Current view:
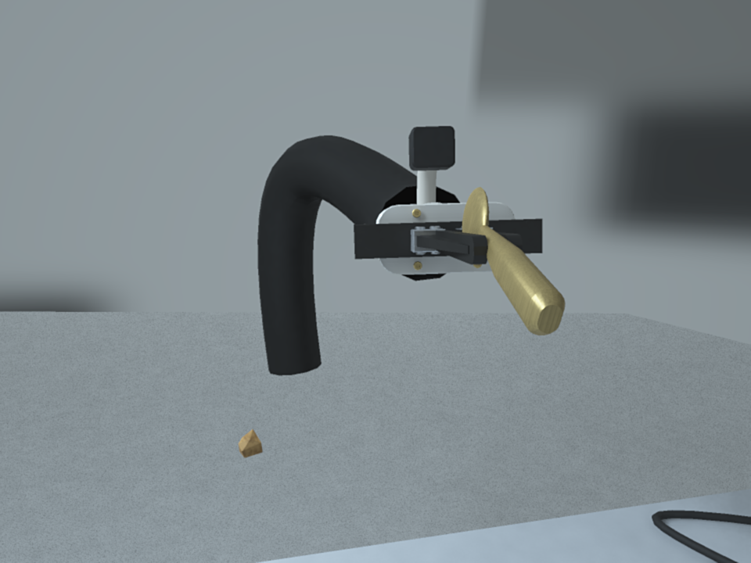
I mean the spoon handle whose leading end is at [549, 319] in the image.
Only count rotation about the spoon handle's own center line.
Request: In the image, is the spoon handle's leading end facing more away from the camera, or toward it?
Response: toward
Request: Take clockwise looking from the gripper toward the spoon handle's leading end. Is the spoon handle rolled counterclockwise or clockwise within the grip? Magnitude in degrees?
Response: counterclockwise, 11.1°
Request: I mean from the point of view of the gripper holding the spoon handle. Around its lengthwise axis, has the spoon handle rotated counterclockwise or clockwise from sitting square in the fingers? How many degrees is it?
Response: counterclockwise, 11.1°
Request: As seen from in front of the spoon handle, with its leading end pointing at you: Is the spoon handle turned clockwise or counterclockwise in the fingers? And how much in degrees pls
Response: clockwise, 11.1°
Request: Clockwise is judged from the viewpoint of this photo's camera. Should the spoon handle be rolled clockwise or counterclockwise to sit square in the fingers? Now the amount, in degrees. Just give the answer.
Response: counterclockwise, 11.1°
